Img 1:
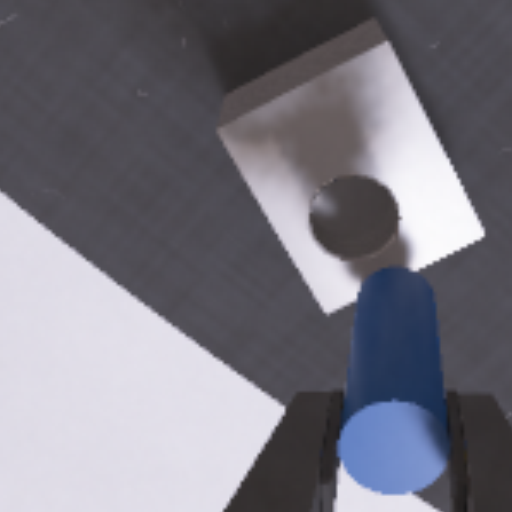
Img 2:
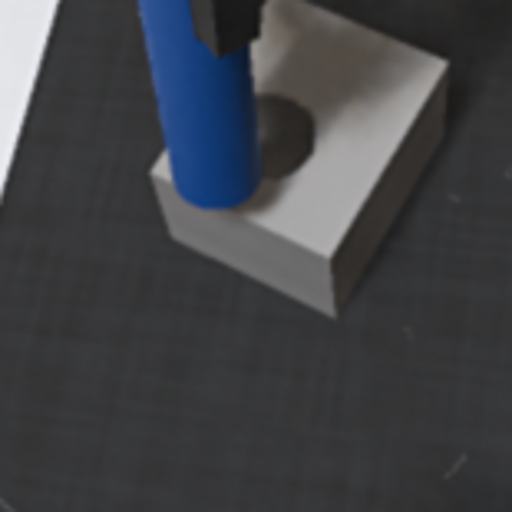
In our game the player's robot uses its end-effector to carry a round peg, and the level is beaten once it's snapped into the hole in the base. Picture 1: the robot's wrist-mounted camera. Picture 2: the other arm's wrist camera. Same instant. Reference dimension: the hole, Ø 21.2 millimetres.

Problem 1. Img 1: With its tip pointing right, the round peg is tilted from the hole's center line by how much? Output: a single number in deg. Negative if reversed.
6
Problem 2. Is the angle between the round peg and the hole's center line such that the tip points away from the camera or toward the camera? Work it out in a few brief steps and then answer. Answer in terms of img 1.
Tip at x=395, y=303
50 mm back along its center line: x=394, y=404
If it were straight, that would be at x=426, y=427
The difference has a component of 27.7 px toward the camera
At about 4.38 px/mm, that's 27.7 / 4.38 = 6.3 mm
Its back end leans asin(6.3 / 50) = 7° that way, so its tip points away from the camera
Final answer: away
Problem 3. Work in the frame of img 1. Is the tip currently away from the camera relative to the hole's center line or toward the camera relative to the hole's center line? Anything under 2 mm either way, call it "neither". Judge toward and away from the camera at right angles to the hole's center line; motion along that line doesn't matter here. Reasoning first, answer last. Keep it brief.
Img 1: tip at x=395, y=303, hole at x=354, y=218
Img 2: tip at x=217, y=173, hole at x=267, y=135
Let g be the gap along the axis, d the offset away from img 1's camera, and s the offset to the right in img 1
s ≈ 5.2 mm
In img 1 it looks 21.3 mm out along the axis: 0.39 g + 0.92 d - 0.03 s = 21.3
In img 2 it looks -6.0 mm out along the axis: 0.52 g - 0.51 d - 0.69 s = -6.0
Solving: g = 12.9 mm, d = 17.9 mm
Final answer: away
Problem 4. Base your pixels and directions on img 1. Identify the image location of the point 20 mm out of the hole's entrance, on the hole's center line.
x=360, y=253
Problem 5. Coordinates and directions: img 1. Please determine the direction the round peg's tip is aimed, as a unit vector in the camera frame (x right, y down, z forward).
[0.01, -0.23, 0.97]
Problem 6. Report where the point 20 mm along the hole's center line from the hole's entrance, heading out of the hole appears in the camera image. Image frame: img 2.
x=259, y=85
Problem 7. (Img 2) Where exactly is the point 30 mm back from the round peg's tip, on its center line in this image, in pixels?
x=203, y=73
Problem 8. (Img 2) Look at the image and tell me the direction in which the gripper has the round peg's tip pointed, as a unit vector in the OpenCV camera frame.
[0.05, 0.58, 0.81]
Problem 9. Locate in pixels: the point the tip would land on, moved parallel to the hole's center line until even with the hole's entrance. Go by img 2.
x=224, y=203
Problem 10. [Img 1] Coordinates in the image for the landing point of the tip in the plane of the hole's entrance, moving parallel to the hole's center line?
x=389, y=279
